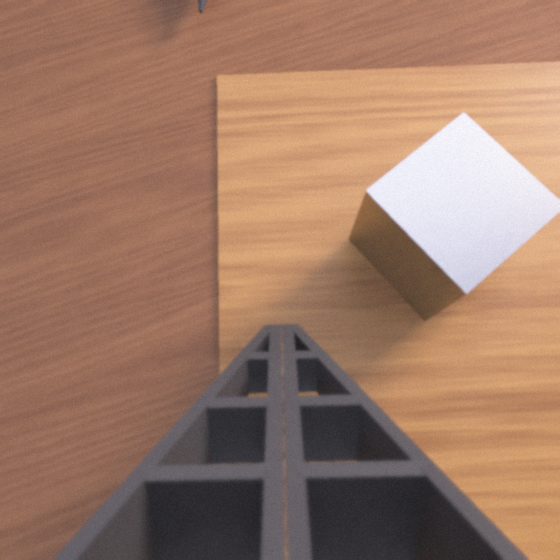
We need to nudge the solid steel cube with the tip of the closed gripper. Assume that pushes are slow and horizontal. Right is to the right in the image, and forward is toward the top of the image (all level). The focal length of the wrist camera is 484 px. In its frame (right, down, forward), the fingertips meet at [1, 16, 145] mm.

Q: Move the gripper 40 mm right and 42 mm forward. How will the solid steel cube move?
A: It slides, and turns clockwise by about 15° (seen from above).

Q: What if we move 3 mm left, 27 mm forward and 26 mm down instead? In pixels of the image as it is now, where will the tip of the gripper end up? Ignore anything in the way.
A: [274, 271]

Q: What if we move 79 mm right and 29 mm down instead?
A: [503, 346]
